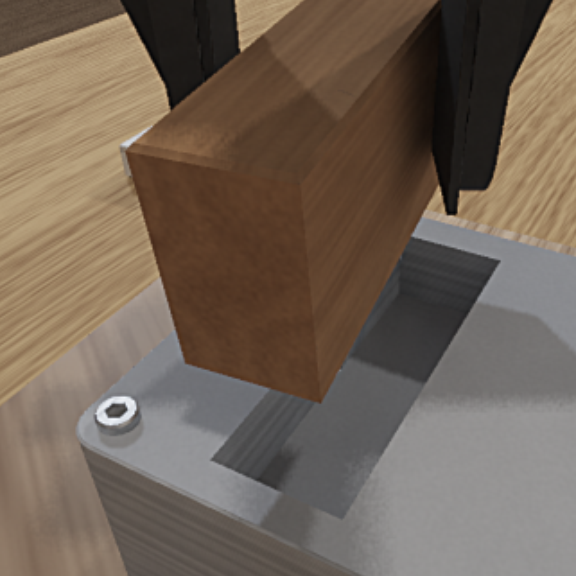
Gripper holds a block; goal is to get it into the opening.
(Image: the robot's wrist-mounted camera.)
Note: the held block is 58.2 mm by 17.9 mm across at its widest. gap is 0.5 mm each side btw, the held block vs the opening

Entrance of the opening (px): (378, 344)
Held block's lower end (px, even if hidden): (344, 242)
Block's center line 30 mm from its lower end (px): (334, 38)
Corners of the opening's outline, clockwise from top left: (401, 233), (500, 260), (342, 520), (209, 460)
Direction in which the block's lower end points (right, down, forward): [0.04, 0.74, 0.67]
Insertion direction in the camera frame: [0.01, 0.79, 0.62]
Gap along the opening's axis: 14.0 mm
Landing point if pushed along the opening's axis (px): (344, 317)
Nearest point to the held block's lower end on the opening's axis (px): (381, 268)
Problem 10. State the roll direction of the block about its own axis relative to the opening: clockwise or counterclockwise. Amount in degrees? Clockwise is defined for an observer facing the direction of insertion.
Counterclockwise, 6°
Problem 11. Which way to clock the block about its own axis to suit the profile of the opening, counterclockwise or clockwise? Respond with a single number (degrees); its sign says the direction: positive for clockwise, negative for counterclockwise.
6
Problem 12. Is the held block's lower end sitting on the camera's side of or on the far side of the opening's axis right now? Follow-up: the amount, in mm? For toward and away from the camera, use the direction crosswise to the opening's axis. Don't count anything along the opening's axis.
Far side, 6.3 mm
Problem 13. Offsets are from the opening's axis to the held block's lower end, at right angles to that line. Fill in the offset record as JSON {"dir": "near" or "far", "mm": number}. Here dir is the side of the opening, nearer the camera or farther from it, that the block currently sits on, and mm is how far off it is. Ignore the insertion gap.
{"dir": "far", "mm": 6.3}
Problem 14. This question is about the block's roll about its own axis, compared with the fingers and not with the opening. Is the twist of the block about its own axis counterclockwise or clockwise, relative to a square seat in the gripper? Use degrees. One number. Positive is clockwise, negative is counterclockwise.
22
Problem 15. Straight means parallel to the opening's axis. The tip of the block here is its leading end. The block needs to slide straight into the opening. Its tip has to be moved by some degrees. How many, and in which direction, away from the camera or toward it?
4 degrees, toward the camera.
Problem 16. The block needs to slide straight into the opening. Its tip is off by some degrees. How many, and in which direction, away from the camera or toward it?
4 degrees, away from the camera.
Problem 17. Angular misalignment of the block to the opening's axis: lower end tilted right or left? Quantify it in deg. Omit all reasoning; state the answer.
Right, 2°
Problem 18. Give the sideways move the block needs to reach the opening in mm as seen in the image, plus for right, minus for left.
+5.3 mm
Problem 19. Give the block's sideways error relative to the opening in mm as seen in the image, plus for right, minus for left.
-5.3 mm
